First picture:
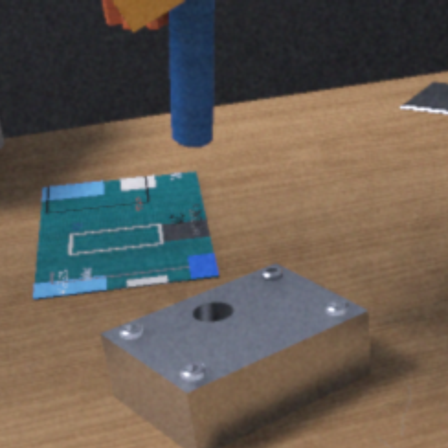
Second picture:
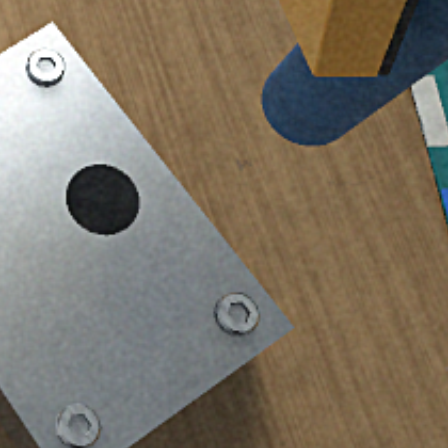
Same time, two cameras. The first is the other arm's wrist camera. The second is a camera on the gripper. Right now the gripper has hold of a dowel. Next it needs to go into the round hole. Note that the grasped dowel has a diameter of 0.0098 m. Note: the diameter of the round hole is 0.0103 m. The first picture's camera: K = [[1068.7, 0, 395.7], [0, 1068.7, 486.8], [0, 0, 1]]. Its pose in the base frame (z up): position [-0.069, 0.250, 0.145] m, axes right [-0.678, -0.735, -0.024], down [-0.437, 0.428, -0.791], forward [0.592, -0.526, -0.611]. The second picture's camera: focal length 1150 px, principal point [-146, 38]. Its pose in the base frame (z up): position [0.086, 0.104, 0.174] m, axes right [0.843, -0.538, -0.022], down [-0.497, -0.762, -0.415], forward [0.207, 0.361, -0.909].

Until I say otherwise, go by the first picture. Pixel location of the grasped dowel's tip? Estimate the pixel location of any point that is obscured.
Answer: [192, 140]
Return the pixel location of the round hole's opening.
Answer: [213, 311]
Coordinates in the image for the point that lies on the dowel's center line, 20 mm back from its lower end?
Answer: [192, 56]
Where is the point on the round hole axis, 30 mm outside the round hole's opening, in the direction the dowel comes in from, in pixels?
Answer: [196, 196]
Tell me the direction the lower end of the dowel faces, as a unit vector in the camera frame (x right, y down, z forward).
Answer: [-0.12, 0.74, 0.66]
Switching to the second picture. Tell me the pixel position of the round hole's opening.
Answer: [102, 199]
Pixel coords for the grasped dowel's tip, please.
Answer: [305, 104]
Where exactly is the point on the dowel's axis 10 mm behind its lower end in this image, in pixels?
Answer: [331, 80]
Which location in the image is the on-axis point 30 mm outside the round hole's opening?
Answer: [147, 124]
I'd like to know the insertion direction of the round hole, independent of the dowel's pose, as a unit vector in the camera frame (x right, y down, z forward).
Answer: [0.02, 0.42, 0.91]
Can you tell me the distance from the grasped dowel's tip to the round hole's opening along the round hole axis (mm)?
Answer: 37.4
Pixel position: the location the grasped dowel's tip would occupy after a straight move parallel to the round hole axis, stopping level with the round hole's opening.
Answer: [215, 202]
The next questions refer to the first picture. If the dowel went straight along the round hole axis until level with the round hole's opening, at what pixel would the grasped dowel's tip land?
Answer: [212, 283]
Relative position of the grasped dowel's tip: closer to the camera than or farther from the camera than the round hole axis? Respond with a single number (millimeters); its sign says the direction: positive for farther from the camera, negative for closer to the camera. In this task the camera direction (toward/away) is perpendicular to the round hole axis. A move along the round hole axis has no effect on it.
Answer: 15.6
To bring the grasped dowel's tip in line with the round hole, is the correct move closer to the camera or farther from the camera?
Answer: Closer
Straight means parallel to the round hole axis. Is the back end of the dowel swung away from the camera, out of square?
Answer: No
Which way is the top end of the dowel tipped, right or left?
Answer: It's tipped right.
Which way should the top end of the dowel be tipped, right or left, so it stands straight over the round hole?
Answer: It should be tipped left.
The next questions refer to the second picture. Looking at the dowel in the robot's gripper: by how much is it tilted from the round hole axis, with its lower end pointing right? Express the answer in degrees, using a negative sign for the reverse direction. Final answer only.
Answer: 5.2
